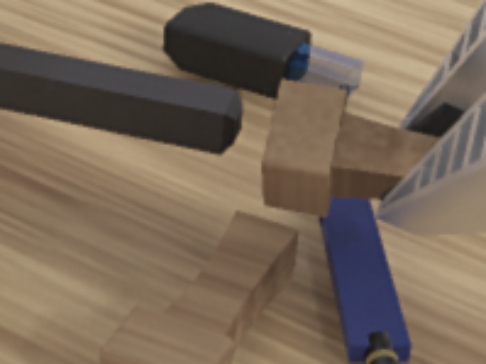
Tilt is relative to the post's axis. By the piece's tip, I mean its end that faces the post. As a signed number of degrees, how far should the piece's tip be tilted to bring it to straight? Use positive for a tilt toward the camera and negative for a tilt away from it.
-2°
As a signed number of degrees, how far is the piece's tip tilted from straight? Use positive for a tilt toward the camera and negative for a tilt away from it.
+2°
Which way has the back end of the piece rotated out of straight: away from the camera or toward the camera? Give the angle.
Away from the camera, 2°
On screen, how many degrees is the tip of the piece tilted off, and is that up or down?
2°, down
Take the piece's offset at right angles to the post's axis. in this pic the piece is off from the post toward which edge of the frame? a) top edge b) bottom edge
b
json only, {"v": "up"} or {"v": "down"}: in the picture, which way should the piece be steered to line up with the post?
{"v": "up"}
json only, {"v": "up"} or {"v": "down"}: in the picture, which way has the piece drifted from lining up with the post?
{"v": "down"}
